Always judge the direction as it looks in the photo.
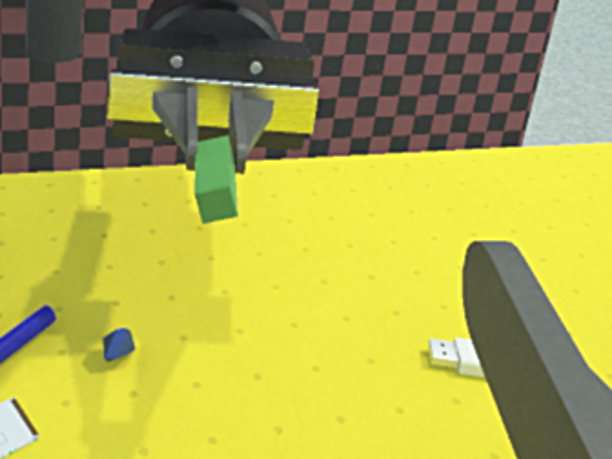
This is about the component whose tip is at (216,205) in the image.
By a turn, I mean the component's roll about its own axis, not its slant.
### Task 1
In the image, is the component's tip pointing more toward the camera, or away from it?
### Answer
Toward
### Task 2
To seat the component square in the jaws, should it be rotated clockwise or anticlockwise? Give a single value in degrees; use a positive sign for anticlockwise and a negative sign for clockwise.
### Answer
-18.3
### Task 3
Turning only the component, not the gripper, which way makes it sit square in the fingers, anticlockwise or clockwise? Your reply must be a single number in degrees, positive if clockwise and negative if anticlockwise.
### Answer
18.3
